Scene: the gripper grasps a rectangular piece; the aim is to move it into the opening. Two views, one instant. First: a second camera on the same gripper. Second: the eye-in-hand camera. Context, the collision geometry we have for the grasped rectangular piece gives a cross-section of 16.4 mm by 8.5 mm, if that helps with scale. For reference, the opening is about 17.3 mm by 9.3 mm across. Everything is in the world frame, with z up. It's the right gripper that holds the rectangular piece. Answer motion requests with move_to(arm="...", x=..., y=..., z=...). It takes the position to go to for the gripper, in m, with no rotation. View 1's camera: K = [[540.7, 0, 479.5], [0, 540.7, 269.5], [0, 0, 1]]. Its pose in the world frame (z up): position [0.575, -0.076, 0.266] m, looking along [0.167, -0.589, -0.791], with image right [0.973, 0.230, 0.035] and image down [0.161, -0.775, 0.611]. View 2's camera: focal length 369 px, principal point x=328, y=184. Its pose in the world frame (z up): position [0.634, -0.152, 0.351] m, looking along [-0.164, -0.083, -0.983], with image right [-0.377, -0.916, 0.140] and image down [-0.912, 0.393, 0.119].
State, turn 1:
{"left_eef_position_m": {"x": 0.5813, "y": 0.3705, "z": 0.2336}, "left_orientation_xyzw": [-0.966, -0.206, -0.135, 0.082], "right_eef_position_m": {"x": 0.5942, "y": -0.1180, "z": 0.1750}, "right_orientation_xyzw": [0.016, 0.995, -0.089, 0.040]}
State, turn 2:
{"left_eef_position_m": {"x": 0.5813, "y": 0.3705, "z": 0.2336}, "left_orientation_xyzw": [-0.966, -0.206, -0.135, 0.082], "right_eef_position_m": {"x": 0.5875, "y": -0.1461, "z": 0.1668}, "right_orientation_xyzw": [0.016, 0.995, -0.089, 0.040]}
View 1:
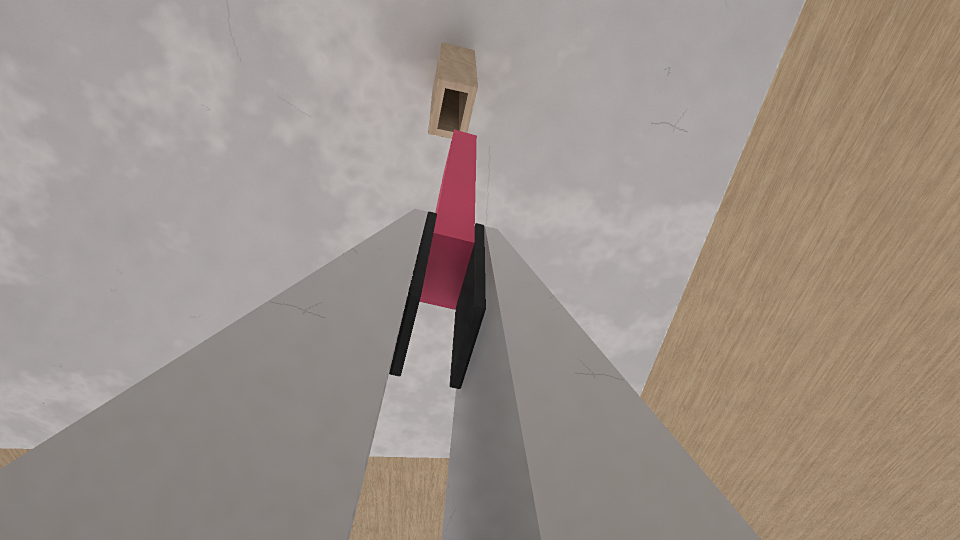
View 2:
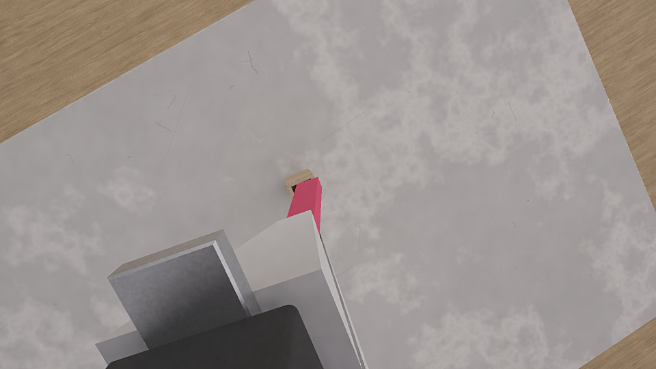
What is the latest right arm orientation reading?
[0.016, 0.995, -0.089, 0.040]
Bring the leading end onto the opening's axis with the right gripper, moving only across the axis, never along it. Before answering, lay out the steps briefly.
Now at {"x": 0.5875, "y": -0.1461, "z": 0.1668}
Move by {"x": -0.0039, "y": 0.0044, "z": 0.0000}
x: 0.5875 - 0.0039 = 0.5836
y: -0.1461 + 0.0044 = -0.1417
z: 0.1668 + 0.0000 = 0.1668
So: move_to(arm="right", x=0.5836, y=-0.1417, z=0.1668)
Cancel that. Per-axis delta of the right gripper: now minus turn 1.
{"x": -0.0067, "y": -0.0281, "z": -0.0082}
